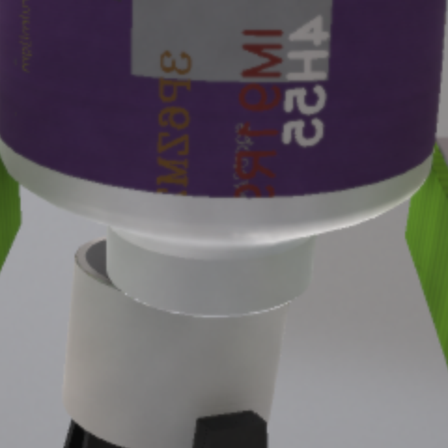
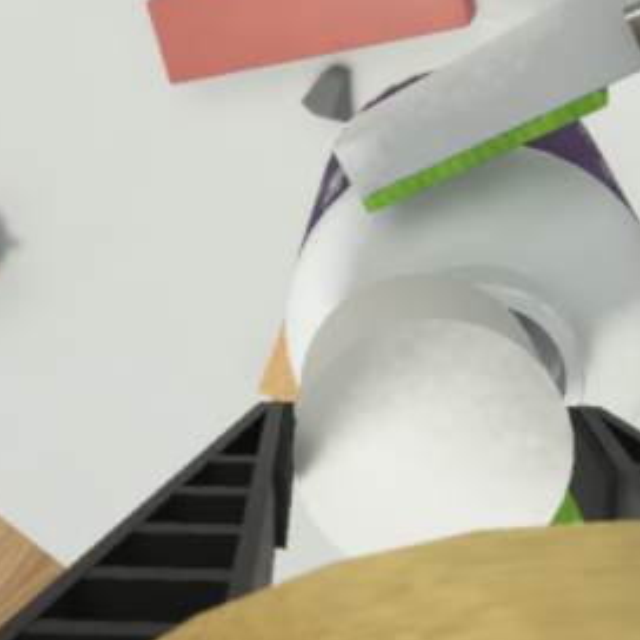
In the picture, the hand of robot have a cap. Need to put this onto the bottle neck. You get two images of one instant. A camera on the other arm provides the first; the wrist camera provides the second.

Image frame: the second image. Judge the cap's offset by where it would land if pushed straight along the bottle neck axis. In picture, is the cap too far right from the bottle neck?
No
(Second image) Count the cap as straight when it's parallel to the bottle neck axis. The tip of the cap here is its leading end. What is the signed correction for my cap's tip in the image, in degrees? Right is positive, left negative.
4°
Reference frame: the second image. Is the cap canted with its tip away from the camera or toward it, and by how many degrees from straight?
Tip away from the camera, 7°
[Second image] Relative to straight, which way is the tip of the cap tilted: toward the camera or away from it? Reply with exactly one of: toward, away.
away
